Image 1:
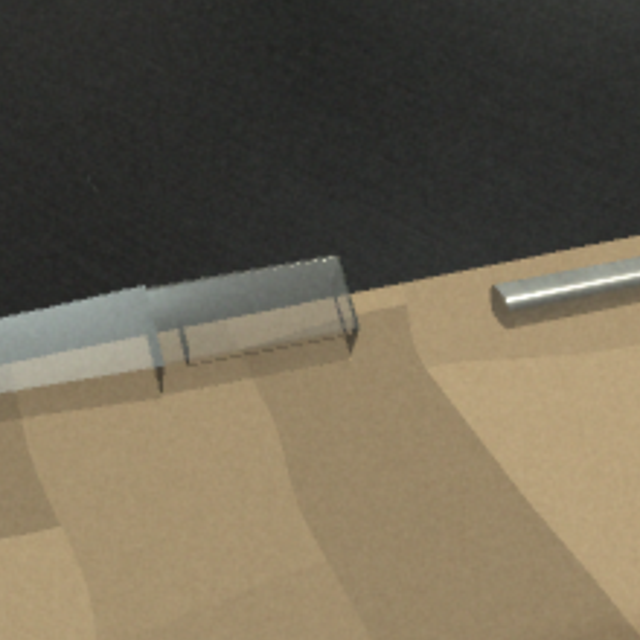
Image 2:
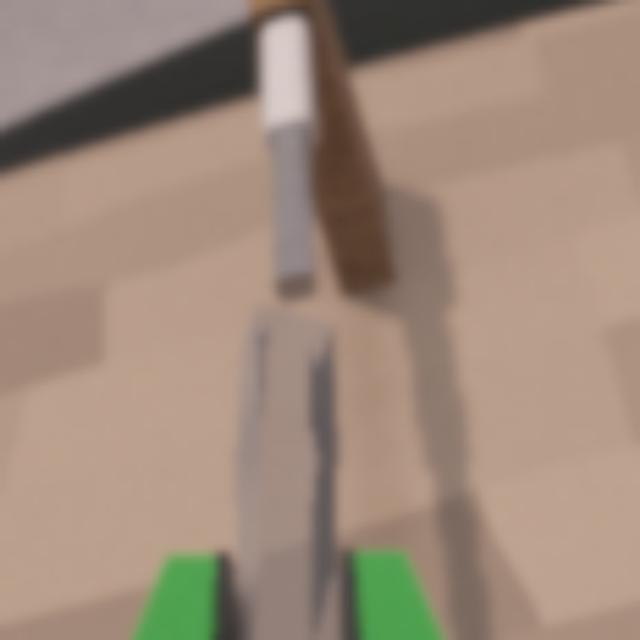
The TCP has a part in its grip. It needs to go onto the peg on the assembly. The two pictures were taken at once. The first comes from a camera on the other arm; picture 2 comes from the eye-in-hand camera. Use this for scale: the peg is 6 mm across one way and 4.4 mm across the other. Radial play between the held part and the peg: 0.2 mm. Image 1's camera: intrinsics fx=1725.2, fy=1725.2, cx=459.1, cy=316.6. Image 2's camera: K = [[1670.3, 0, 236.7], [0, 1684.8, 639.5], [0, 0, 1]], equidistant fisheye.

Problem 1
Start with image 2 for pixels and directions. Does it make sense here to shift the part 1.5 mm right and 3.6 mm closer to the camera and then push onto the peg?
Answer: Not yet. That move goes the wrong way. Roll the part 36° counterclockwise, as seen from its tail end. Move the part 1.5 mm right and 3.6 mm farther from the camera. Then slide it straight on.
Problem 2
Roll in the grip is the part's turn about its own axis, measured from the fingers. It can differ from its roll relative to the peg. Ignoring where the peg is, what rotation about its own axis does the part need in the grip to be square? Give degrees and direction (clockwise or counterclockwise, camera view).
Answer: 20° counterclockwise
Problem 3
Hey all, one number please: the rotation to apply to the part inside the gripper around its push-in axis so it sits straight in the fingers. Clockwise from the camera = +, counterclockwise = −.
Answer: -20°
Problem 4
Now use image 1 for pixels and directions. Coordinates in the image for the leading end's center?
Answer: (344, 307)
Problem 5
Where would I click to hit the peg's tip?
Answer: (499, 307)
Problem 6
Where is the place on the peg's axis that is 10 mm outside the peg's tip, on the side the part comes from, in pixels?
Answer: (423, 322)
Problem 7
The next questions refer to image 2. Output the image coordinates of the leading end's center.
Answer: (286, 338)
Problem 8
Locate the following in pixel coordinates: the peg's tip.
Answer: (296, 287)
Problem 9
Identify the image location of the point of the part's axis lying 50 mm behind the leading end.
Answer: (286, 587)
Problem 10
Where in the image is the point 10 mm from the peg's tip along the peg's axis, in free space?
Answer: (297, 323)
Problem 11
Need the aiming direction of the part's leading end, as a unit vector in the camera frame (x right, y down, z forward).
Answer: [0.02, -0.67, 0.74]
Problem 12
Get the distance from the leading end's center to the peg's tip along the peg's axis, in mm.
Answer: 19.6 mm
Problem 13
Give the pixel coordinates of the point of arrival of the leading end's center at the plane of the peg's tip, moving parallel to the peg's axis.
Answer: (284, 265)
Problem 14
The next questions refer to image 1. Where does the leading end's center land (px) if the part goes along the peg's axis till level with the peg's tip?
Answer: (498, 277)
